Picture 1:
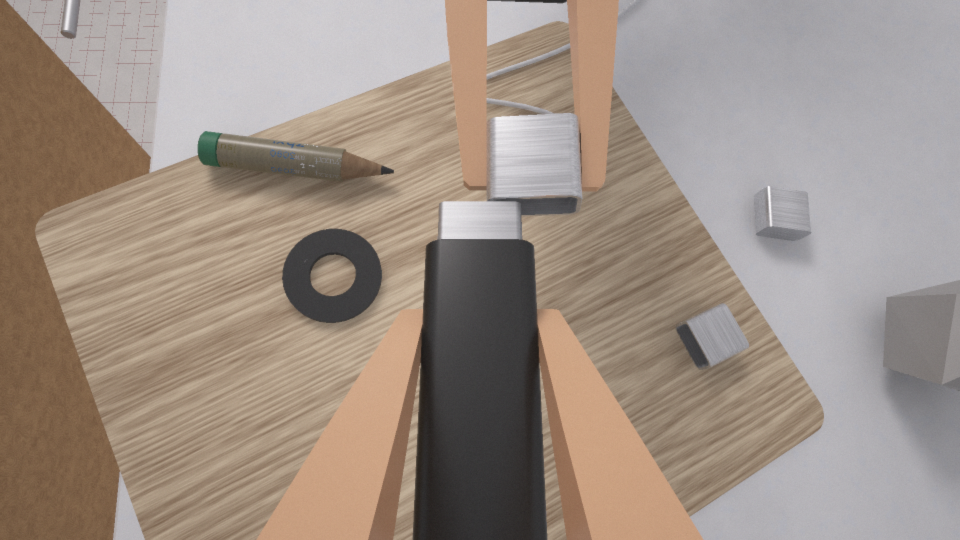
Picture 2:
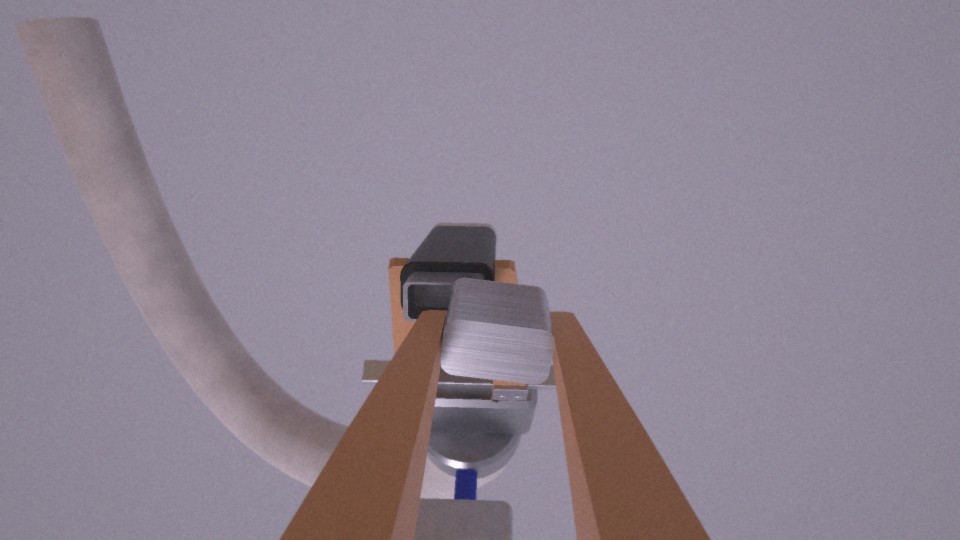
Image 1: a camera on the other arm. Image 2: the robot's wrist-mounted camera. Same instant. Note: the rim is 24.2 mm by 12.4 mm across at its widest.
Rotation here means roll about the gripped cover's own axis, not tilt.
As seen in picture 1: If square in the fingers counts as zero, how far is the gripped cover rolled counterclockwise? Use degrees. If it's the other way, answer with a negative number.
+7.2
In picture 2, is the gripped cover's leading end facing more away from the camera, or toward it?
away
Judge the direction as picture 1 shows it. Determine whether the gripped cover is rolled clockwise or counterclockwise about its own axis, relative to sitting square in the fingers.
counterclockwise
